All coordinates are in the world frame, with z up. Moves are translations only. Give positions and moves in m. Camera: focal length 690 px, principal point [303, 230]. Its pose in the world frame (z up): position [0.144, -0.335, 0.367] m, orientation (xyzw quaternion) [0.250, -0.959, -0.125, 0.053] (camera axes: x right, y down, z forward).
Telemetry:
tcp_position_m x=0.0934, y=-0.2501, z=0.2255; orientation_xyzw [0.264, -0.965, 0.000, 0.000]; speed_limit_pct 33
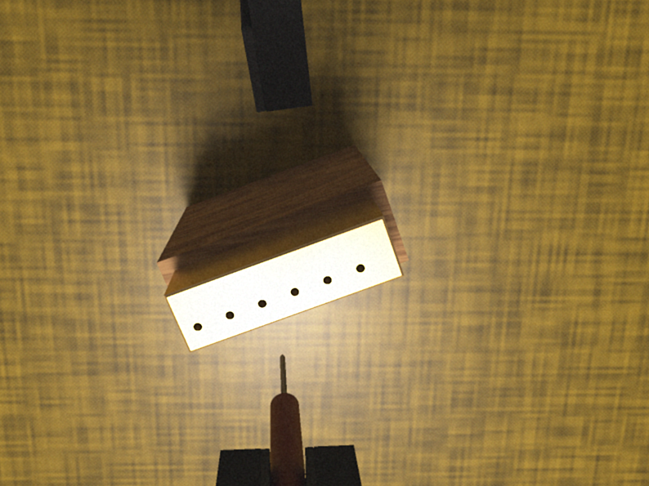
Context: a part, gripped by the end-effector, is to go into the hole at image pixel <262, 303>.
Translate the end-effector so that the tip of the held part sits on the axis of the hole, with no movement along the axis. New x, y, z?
x=0.1034, y=-0.2533, z=0.2255
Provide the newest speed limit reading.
33%
